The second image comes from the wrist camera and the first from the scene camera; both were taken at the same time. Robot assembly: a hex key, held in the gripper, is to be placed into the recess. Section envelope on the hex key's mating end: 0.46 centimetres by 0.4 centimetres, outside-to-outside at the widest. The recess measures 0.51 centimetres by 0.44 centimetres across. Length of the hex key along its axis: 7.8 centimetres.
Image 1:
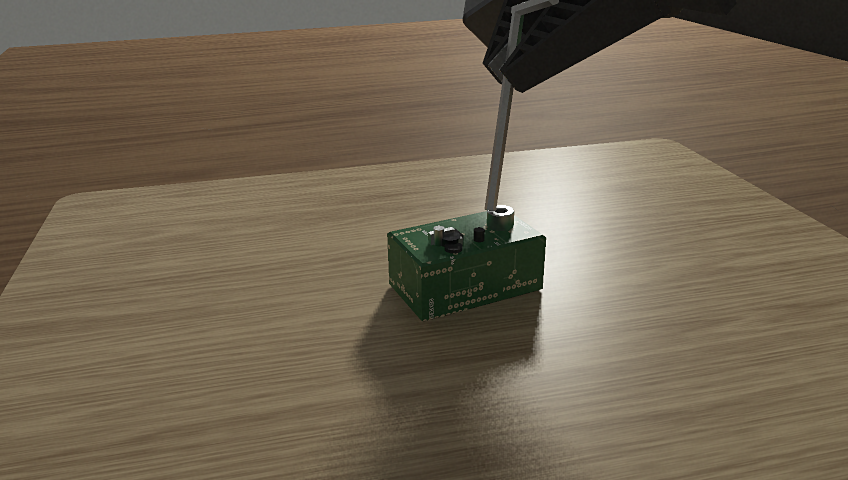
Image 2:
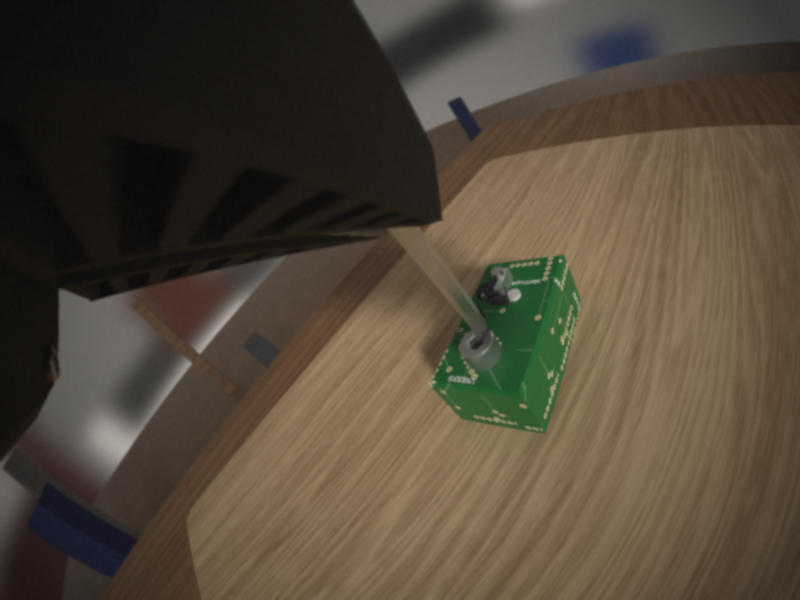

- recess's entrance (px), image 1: (500, 210)
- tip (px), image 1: (490, 210)
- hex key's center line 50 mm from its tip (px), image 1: (508, 79)
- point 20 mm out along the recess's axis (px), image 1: (502, 161)
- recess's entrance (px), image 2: (475, 341)
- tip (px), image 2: (479, 326)
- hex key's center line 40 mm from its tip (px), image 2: (415, 242)
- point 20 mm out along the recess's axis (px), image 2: (439, 290)
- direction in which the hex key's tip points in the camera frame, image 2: [0.48, 0.45, 0.75]
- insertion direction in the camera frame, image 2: [0.55, 0.68, 0.48]
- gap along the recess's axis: 0.8 mm
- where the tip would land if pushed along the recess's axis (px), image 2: (481, 328)
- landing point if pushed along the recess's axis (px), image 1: (490, 212)
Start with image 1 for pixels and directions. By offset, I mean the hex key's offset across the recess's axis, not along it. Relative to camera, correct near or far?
Far
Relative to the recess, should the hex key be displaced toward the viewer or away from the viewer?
Away from the viewer
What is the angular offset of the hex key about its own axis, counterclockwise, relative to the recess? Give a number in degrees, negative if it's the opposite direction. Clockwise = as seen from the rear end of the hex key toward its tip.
-7
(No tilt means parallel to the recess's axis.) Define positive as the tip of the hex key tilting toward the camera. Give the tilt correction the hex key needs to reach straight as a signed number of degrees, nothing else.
-20
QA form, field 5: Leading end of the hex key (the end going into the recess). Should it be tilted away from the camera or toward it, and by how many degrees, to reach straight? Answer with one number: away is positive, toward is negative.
20°
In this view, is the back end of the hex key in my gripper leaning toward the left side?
No
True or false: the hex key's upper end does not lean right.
false
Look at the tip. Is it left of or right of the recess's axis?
left
